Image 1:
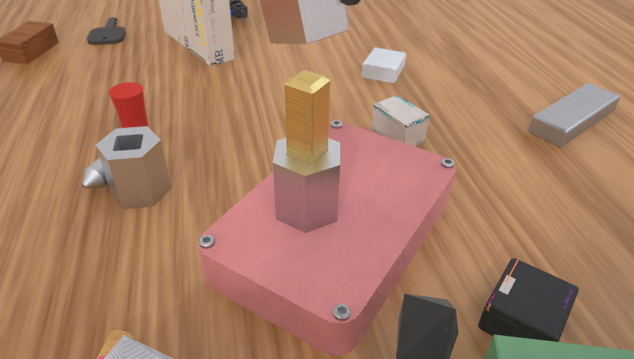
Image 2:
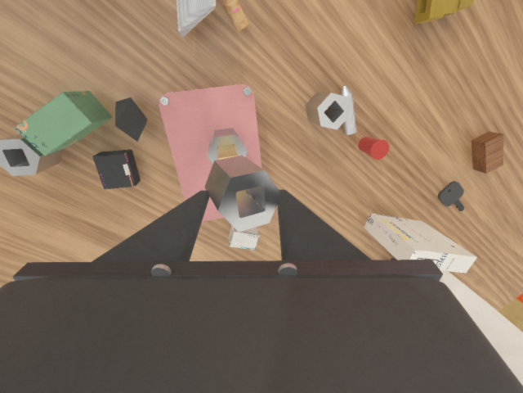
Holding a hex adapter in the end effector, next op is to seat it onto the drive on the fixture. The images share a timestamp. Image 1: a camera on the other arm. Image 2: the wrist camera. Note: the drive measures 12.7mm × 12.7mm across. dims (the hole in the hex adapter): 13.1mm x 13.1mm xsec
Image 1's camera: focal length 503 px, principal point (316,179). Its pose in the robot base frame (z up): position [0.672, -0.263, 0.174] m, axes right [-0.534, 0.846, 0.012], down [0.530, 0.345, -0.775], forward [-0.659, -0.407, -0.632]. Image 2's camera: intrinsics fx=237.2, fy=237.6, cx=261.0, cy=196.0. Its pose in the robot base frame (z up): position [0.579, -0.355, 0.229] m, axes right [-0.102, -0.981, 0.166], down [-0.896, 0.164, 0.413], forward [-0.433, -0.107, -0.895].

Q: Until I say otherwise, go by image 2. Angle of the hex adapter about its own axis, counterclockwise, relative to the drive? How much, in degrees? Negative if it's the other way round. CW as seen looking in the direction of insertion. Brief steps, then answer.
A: Across its leading end, its midline runs from (206,186) to (255,175)
Matched to the drive, that would run from (206,187) to (255,175)
So it's rolled about 1° clockwise
So: -1
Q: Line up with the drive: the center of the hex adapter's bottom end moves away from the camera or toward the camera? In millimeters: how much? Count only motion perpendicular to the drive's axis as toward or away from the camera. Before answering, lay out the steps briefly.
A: Image 2: leading end at (231,180), drive at (229,167)
Image 1: leading end at (310,30), drive at (307,77)
Let g be the gap along the axis, d the offset away from image 2's camera, and s the offset to the right in image 2
s ≈ 0.1 mm
In image 2 it looks 7.4 mm out along the axis: 0.31 g + 0.95 d = 7.4
In image 1 it looks 16.0 mm out along the axis: 0.88 g + 0.39 d + 0.26 s = 16.0
Solving: g = 17.2 mm, d = 2.2 mm
So: Toward, 2.2 mm
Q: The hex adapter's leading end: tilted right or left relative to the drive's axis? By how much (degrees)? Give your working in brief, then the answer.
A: Leading end at (231,180)
30 mm back along its center line: (250,200)
If it were straight, that would be at (235,204)
The difference has a component of 15.4 px right
At about 2.22 px/mm, that's 15.4 / 2.22 = 6.9 mm
Its tail end leans asin(6.9 / 30) = 13° that way, so its leading end points left
So: Left, 13°
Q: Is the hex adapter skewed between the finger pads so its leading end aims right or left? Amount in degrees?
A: Left, 23°
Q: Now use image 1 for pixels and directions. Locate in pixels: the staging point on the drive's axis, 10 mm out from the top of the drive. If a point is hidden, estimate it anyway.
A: (307,51)
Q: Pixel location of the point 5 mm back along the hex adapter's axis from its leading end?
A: (307,16)
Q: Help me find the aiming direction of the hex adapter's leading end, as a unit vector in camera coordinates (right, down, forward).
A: [0.19, 0.83, 0.53]
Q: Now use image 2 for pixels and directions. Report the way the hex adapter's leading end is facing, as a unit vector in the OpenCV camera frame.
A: [-0.39, -0.36, 0.85]
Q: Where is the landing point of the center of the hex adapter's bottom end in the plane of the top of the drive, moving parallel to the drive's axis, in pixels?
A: (230,171)
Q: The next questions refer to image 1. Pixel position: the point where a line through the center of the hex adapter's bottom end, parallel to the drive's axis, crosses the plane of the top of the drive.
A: (310,74)
